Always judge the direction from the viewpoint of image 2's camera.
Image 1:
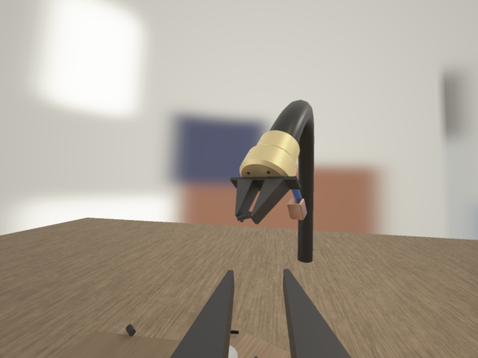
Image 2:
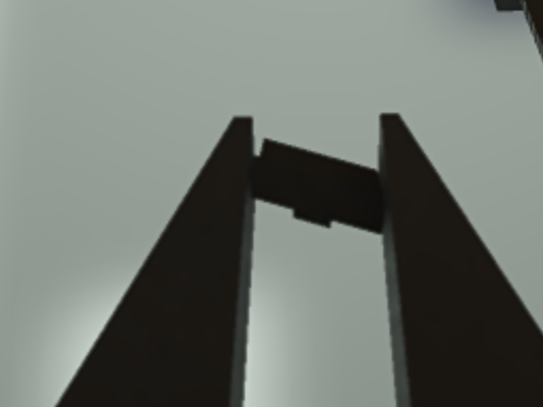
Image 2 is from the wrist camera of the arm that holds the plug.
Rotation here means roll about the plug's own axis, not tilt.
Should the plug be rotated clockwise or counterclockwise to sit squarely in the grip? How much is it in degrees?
Counterclockwise, 15°
